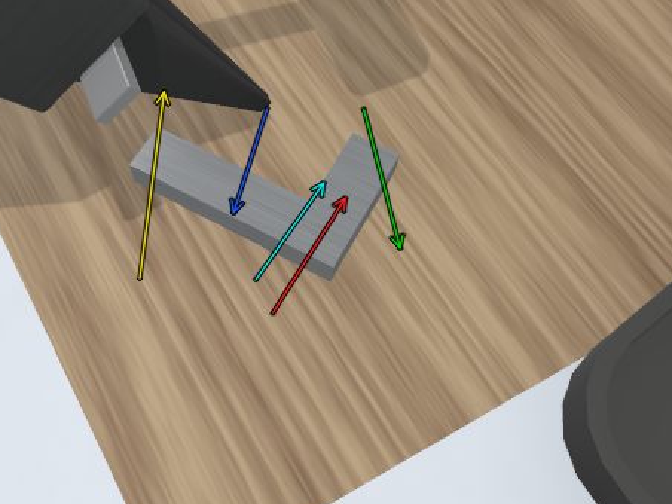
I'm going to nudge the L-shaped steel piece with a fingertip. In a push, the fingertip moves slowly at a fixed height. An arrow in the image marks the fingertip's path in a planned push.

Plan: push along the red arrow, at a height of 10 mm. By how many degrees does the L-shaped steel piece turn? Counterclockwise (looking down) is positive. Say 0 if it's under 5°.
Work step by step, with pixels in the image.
The push goes from (272, 313) to (345, 198).
In the image, it goes mostly up.
The center of mass is at (273, 197).
The push's line passes right of the center of mass.
Pushing up, right of the center of mass, turns it counterclockwise.
Answer: 32
